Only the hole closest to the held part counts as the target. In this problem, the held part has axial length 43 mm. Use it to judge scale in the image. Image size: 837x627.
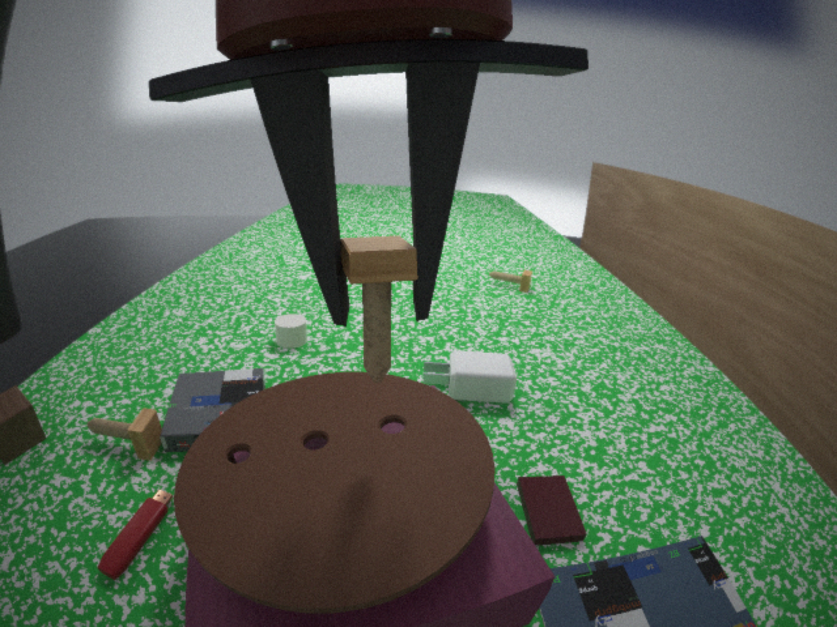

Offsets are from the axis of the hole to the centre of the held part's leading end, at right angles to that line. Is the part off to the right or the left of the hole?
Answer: It's off to the left.
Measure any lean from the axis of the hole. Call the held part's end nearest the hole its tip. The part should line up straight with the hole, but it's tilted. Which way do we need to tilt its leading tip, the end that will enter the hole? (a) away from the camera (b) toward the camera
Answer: a
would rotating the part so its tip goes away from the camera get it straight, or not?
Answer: yes
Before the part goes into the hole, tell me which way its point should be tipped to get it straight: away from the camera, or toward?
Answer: Away
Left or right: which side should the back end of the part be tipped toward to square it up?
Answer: Left
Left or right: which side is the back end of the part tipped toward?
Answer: Right
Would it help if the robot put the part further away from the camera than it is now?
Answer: Yes
